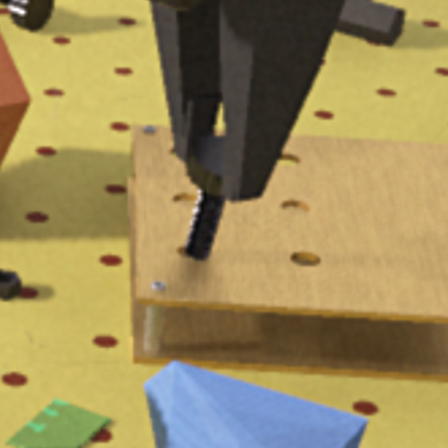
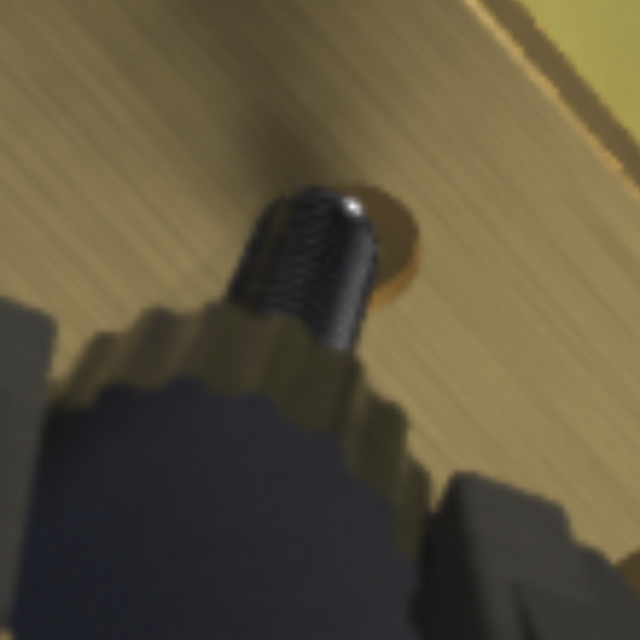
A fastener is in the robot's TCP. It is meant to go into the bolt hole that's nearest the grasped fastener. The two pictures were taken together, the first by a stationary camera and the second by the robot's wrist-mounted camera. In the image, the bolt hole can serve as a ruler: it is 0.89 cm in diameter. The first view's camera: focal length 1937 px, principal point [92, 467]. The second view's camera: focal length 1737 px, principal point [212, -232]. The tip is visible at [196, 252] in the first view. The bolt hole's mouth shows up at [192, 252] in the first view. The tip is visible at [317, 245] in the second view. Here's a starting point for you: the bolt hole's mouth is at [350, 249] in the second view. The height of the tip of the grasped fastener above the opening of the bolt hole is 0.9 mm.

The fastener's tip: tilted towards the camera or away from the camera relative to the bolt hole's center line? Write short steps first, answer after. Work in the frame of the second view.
Tip at [317, 245]
30 mm back along its center line: [214, 528]
If it were straight, that would be at [353, 576]
The difference has a component of 52.1 px towards the camera
At about 19.71 px/mm, that's 52.1 / 19.71 = 2.6 mm
Its tail end leans asin(2.6 / 30) = 5° that way, so its tip points away from the camera
So: Away
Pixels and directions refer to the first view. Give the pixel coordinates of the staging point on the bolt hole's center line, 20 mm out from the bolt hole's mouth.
[199, 189]
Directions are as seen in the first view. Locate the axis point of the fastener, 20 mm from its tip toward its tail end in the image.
[212, 197]
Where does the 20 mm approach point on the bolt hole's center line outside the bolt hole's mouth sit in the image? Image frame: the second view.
[378, 444]
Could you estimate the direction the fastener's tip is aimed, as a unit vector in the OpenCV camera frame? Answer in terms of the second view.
[0.21, -0.16, 0.96]
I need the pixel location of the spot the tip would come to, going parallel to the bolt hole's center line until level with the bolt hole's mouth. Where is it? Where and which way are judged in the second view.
[317, 238]
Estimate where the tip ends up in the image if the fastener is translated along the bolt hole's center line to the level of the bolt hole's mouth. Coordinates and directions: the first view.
[196, 255]
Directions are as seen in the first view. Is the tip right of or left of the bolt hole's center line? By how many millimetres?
1.3 mm right
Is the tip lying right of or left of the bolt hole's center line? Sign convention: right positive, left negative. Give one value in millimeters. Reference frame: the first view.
1.3
